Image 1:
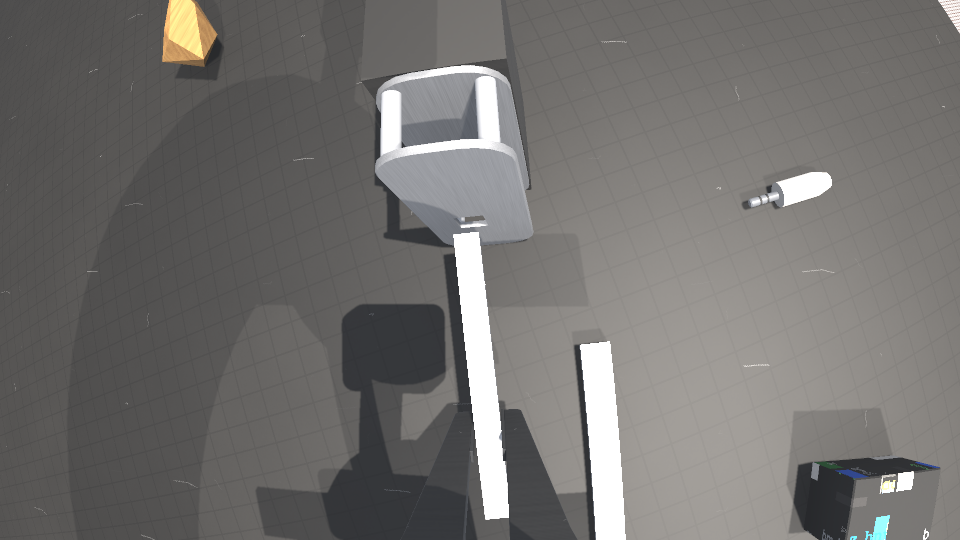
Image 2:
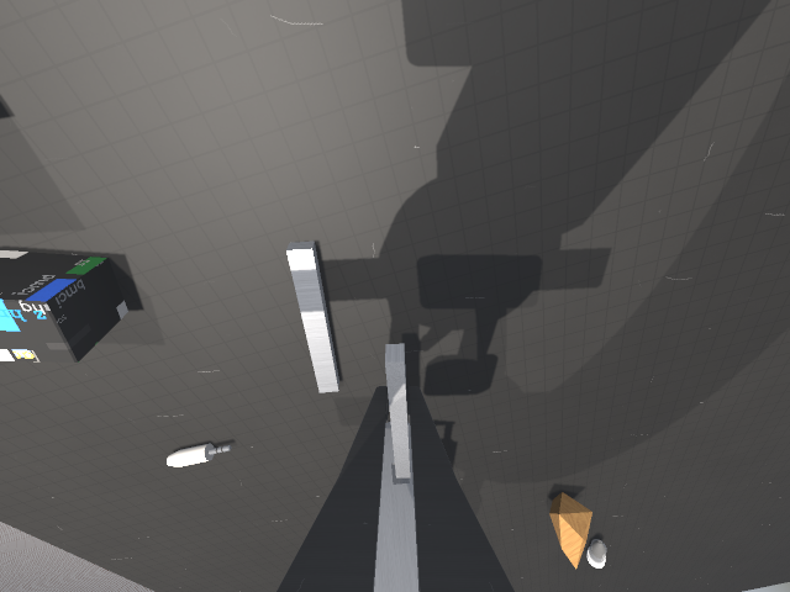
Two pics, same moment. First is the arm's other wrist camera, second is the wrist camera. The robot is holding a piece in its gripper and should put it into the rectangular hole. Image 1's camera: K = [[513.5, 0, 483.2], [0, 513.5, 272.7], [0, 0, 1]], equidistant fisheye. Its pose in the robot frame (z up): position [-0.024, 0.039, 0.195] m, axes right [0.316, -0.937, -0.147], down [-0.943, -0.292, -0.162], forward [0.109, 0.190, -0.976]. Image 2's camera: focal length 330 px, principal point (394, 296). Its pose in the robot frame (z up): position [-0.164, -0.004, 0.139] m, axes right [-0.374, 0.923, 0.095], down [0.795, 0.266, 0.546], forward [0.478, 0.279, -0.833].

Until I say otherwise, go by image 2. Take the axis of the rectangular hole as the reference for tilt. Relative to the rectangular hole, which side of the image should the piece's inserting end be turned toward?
Left
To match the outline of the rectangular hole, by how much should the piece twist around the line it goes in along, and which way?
Anticlockwise, 6°.
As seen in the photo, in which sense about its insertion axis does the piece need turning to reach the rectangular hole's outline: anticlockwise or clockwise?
anticlockwise
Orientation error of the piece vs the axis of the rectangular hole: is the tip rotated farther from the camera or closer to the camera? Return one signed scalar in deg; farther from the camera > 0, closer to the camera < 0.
0
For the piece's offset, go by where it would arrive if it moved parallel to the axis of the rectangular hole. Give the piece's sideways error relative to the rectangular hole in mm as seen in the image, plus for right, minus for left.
+2 mm
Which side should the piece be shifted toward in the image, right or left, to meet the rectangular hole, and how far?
Left, 2 mm
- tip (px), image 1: (467, 237)
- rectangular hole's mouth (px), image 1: (471, 222)
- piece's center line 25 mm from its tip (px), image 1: (475, 313)
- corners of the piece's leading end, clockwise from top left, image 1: (453, 234), (478, 231), (480, 240), (456, 242)
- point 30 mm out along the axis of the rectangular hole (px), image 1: (476, 313)
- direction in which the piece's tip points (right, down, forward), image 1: [-0.11, -0.98, 0.18]
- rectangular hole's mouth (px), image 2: (400, 472)
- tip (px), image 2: (403, 468)
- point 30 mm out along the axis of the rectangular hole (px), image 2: (400, 442)
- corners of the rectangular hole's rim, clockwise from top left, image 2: (391, 463), (406, 461), (409, 483), (393, 484)
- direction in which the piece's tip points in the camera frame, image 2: [0.05, 0.83, 0.55]
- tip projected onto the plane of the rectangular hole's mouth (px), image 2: (403, 472)
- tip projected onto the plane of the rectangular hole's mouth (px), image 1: (466, 222)
